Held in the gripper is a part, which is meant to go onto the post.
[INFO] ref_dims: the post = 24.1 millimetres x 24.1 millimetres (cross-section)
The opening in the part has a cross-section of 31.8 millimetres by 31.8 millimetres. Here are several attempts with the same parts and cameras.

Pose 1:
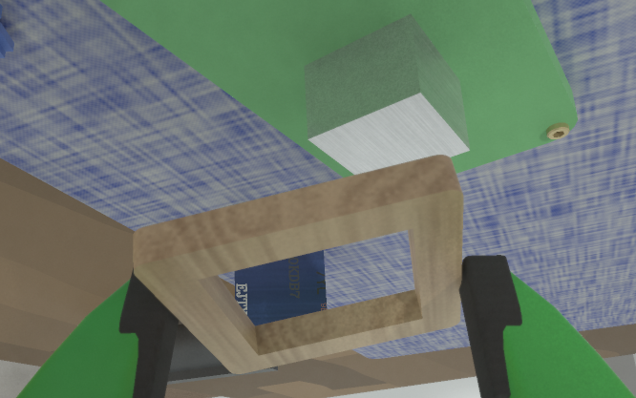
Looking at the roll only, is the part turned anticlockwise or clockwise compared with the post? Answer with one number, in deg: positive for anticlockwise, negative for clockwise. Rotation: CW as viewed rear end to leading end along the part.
-24

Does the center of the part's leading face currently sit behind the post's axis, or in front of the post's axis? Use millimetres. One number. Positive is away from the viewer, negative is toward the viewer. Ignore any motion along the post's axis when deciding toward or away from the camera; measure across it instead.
-10.5

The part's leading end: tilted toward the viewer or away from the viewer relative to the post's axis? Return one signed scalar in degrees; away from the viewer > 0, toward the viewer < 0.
9

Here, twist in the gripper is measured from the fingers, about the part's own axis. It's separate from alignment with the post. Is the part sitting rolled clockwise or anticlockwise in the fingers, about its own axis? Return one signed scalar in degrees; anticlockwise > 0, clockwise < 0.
10
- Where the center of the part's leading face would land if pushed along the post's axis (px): [310, 122]
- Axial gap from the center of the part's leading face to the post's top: 29.2 mm

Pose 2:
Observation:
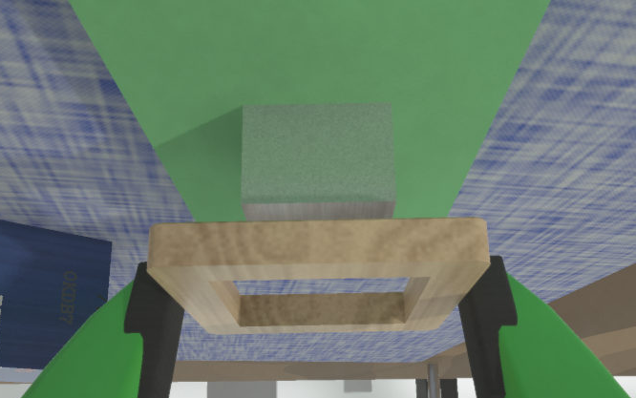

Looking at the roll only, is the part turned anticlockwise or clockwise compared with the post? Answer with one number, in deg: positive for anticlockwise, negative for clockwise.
0

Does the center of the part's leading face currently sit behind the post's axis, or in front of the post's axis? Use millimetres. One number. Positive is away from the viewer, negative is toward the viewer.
0.0

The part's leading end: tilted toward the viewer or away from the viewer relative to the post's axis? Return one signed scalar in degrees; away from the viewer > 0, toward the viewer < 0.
0

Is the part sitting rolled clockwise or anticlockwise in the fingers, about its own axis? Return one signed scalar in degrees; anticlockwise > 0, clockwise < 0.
0
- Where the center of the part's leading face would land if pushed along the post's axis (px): [320, 230]
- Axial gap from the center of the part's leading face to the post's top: 7.1 mm

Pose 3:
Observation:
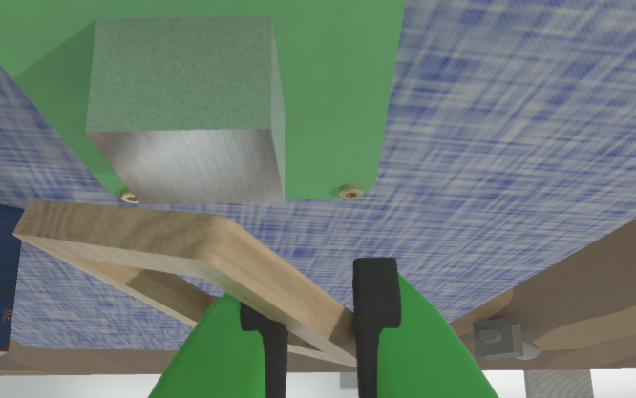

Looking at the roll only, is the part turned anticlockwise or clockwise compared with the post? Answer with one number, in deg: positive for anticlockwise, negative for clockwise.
31

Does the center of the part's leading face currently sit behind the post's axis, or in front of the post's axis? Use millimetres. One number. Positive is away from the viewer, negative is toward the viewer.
16.3

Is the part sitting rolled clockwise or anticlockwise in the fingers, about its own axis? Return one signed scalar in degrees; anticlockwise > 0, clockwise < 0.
31
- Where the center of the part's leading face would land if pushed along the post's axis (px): [216, 213]
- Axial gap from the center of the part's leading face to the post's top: 10.6 mm

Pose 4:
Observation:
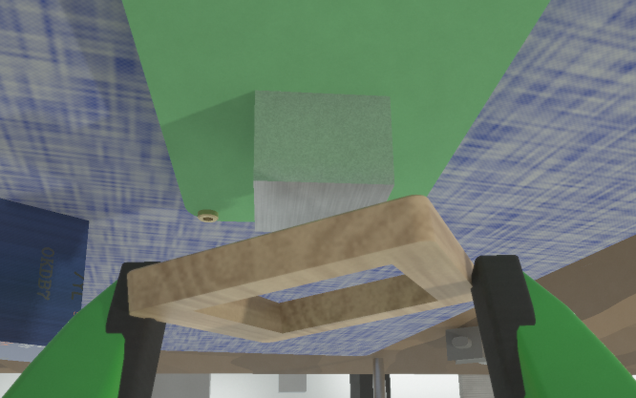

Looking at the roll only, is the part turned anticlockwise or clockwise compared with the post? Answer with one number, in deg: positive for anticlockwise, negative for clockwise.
28

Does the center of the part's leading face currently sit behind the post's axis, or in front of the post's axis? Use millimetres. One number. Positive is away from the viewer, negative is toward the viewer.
-7.8

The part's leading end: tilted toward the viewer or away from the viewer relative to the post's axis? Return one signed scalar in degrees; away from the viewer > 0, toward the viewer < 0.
-1

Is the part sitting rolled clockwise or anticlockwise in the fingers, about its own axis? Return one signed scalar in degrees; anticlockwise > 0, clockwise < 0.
21
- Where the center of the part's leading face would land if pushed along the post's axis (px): [320, 193]
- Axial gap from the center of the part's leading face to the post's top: 14.1 mm

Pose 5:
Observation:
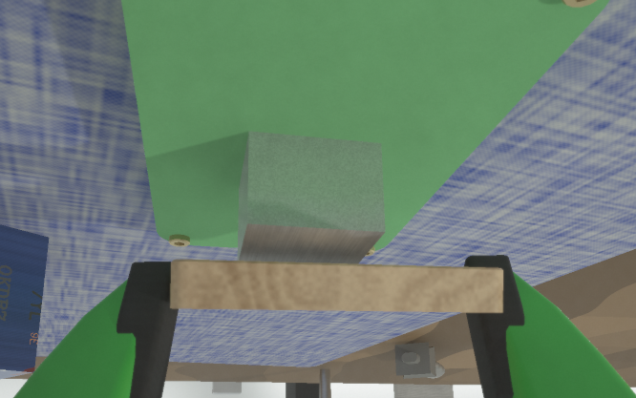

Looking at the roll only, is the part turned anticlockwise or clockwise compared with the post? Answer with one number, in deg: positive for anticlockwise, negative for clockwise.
1

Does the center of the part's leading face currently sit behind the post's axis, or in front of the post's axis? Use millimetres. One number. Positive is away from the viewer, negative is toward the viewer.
-10.5

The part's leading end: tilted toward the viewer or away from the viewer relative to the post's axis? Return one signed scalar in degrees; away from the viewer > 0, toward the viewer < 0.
-15

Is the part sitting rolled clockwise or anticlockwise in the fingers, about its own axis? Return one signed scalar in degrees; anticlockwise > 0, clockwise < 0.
-11
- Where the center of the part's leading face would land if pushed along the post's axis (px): [318, 230]
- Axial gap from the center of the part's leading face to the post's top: 7.2 mm

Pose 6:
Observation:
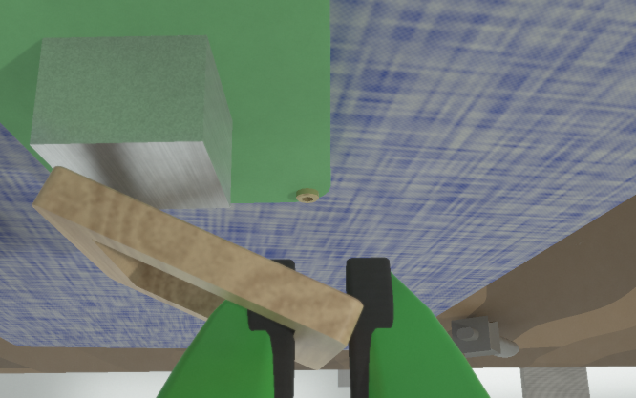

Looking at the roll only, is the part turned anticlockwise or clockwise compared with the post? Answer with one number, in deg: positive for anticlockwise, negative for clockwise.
-7

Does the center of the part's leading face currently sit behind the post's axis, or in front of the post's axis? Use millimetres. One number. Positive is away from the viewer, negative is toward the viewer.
7.9

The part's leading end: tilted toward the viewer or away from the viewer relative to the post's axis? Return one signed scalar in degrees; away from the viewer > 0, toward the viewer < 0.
-7

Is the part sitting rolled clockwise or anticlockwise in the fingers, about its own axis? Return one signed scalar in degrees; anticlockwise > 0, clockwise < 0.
-7
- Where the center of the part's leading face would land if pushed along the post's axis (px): [222, 205]
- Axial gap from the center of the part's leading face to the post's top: 12.1 mm

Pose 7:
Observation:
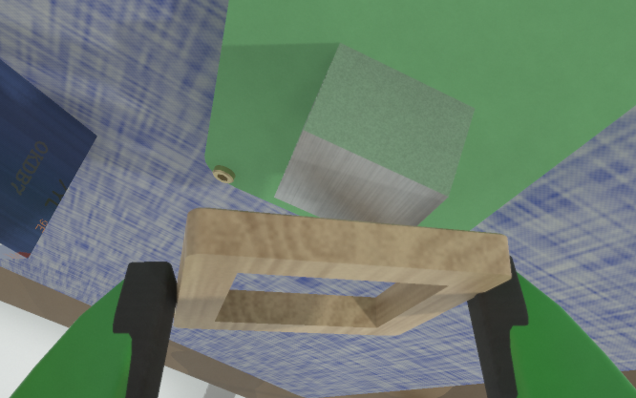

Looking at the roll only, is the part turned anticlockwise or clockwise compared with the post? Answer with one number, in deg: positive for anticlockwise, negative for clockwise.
-1

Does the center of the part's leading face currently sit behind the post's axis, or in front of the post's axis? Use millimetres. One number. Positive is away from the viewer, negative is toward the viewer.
6.3

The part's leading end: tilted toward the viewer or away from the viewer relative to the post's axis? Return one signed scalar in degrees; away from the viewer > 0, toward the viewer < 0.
-4

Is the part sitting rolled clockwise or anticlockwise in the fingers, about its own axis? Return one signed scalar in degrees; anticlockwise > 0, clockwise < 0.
-16
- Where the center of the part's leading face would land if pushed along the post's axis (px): [341, 211]
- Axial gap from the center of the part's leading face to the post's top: 11.9 mm

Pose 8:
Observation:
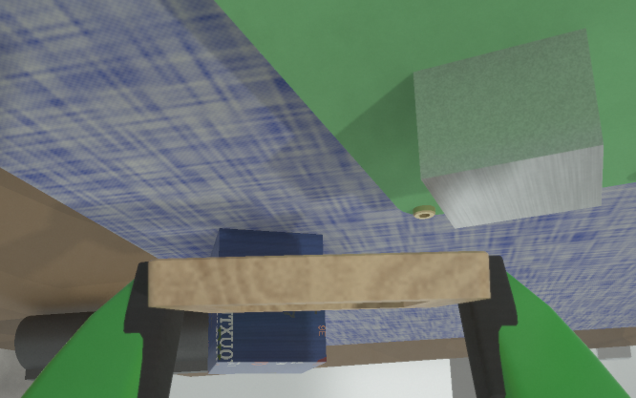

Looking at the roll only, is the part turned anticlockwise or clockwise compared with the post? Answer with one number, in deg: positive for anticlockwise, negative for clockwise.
-23

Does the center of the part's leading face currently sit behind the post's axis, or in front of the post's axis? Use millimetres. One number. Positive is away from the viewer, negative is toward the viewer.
7.9

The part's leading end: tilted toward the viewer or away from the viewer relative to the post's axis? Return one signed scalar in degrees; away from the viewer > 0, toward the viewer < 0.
-10

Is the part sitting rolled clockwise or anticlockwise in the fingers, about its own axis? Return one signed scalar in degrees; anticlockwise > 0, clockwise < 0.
0
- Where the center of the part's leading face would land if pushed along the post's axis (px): [319, 226]
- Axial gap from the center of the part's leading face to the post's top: 7.7 mm
